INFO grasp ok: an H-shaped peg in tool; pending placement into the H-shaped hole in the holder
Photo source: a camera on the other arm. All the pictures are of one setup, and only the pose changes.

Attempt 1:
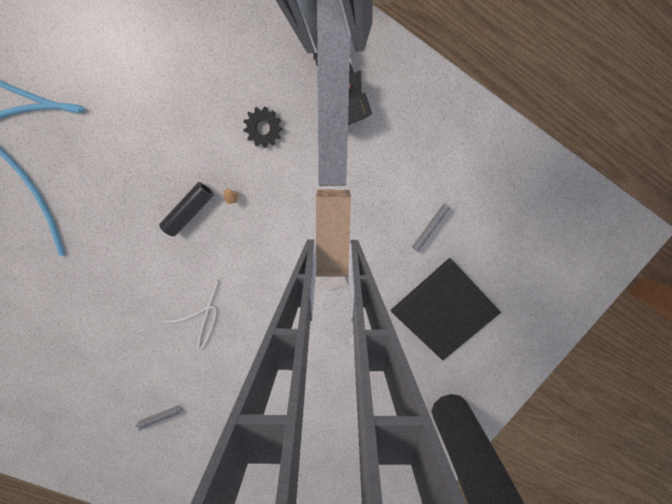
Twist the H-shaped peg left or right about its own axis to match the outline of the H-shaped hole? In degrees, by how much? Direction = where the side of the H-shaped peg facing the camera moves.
Left, 2 deg

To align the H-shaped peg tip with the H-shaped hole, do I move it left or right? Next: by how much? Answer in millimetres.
Right, 1 mm

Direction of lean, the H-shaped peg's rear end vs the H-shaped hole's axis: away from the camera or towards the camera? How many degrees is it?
0 deg

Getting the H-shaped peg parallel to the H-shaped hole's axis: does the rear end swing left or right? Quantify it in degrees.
0 deg
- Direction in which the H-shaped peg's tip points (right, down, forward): [-0.01, 0.92, 0.38]

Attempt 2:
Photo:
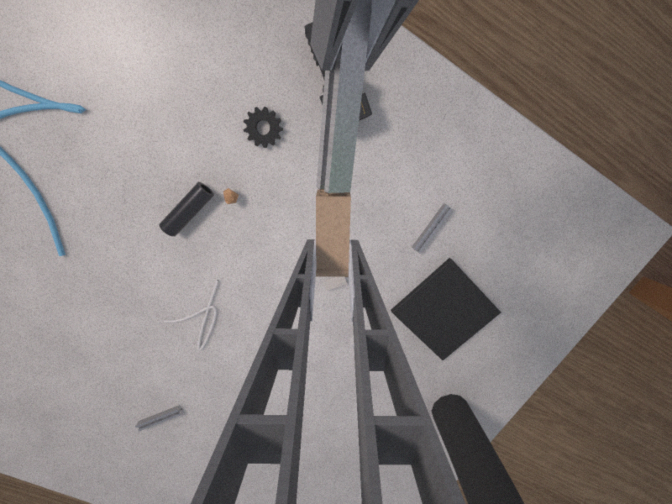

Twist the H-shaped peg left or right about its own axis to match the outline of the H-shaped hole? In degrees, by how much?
Left, 31 deg

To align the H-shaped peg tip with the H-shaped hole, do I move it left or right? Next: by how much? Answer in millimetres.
0 mm

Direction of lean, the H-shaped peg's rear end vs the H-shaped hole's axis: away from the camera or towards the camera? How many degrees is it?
0 deg

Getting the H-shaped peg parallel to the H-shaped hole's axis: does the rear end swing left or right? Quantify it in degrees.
Left, 5 deg
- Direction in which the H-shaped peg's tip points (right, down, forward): [-0.10, 0.92, 0.38]

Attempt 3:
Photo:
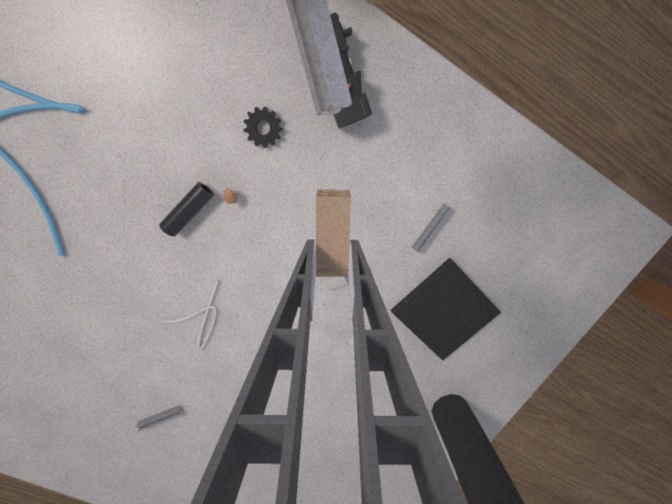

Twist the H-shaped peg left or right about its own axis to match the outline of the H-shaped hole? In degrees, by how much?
Left, 40 deg

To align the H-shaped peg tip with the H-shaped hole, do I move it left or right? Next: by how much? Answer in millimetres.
0 mm

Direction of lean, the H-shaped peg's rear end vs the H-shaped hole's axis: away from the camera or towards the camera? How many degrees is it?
Away, 12 deg

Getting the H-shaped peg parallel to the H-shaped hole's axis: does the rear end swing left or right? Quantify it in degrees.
Right, 16 deg
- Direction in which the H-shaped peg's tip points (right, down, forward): [0.26, 0.95, 0.17]

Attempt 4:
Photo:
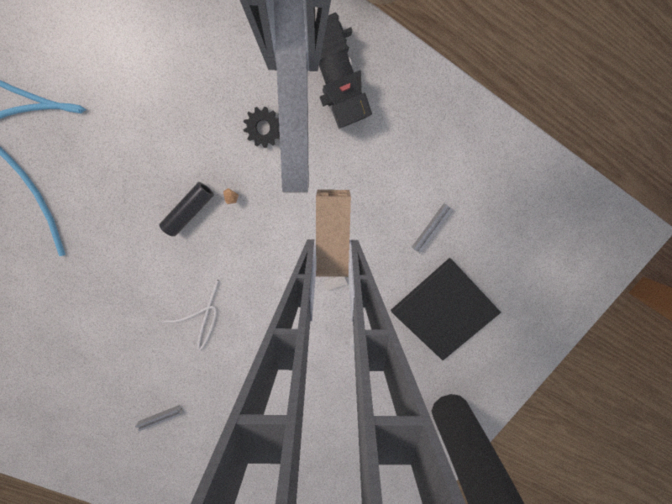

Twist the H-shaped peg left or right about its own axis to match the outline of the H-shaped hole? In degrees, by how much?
Left, 2 deg

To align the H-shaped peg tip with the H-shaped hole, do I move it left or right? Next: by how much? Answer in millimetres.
Right, 14 mm

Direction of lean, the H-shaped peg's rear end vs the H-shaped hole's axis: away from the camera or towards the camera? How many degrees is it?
Towards, 2 deg

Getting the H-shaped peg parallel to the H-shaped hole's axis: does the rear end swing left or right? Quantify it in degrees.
0 deg
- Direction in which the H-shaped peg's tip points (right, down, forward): [-0.02, 0.91, 0.41]
